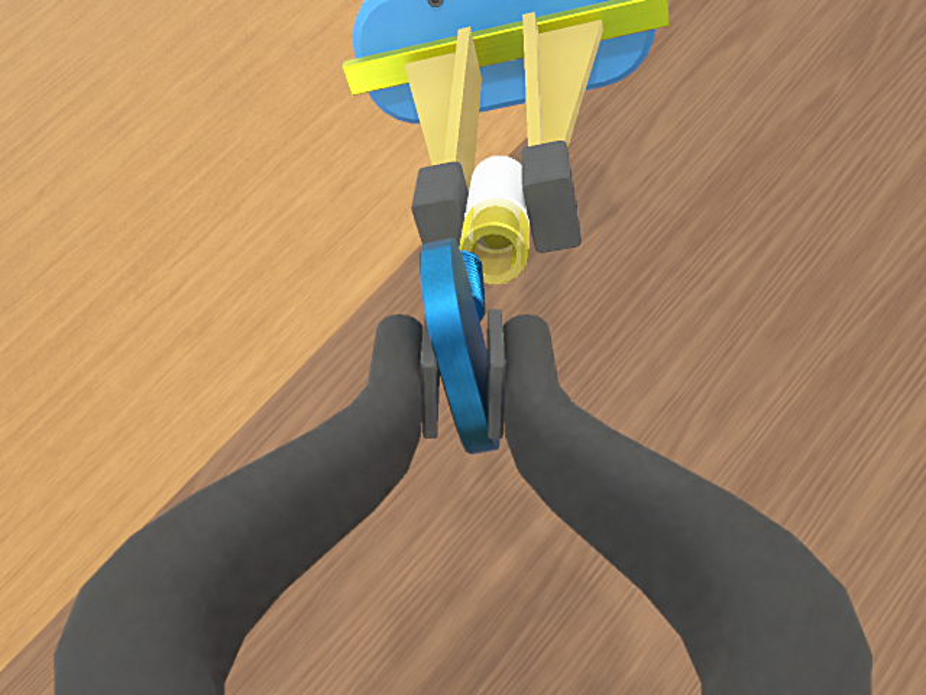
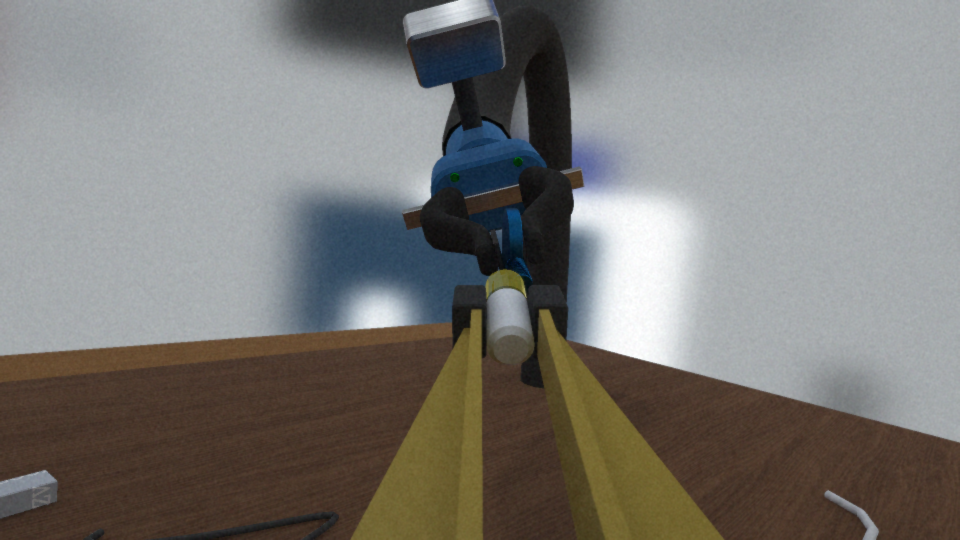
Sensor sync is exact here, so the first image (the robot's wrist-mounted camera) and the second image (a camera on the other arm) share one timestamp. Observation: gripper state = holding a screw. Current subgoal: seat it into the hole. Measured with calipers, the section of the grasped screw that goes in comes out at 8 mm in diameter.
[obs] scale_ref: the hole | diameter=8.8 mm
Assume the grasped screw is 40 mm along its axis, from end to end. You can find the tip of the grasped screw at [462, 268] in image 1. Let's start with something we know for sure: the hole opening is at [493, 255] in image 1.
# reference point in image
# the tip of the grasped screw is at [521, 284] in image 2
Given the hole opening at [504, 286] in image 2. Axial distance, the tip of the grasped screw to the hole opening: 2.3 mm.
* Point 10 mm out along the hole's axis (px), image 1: [491, 280]
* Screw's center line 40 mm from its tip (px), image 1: [462, 393]
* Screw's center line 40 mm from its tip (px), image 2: [507, 242]
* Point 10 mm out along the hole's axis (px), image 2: [503, 273]
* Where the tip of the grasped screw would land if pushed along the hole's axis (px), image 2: [522, 287]
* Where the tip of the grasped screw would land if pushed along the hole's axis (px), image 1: [463, 262]

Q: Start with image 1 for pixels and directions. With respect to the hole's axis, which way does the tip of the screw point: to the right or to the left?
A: Left

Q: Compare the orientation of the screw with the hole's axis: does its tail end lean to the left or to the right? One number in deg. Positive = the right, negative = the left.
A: +4

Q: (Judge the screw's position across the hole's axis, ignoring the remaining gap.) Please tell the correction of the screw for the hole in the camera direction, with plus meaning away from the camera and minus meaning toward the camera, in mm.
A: -2.4 mm

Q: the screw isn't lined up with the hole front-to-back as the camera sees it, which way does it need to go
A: forward, toward the camera

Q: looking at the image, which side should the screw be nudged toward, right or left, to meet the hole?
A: right

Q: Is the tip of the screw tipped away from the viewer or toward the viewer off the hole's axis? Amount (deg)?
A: Away, 1°
